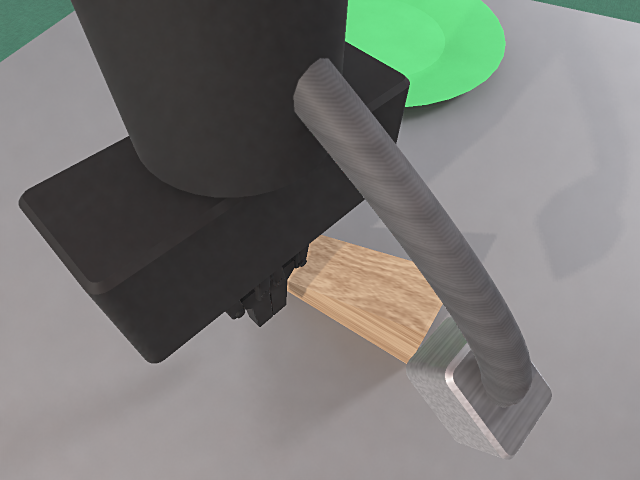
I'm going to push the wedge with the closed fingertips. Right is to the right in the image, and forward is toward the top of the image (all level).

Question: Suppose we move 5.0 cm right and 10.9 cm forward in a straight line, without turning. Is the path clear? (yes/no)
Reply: yes
